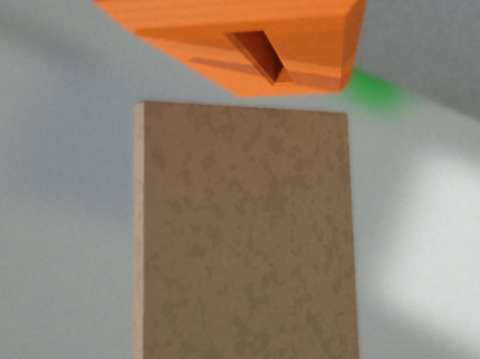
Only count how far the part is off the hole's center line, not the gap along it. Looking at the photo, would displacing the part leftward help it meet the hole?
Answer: No
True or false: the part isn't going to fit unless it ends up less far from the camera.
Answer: False
